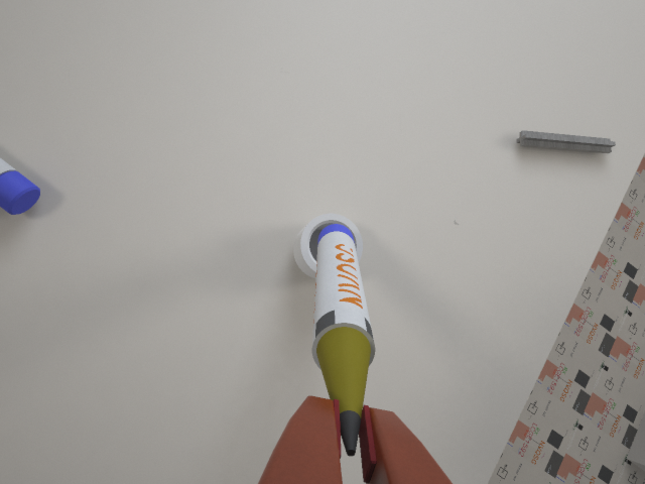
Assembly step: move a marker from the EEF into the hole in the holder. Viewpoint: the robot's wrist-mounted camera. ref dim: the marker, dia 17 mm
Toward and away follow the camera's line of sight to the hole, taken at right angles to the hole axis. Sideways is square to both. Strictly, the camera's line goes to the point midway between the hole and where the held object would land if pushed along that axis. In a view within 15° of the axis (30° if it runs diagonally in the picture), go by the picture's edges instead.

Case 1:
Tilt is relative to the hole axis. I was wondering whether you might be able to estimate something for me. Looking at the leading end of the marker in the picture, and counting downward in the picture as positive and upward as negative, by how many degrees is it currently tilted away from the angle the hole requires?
-17°
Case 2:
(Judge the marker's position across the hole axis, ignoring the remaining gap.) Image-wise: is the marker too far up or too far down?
Too far up
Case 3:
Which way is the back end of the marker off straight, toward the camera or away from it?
Toward the camera, by 25°.
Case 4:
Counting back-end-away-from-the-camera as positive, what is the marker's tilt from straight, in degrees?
-25 degrees
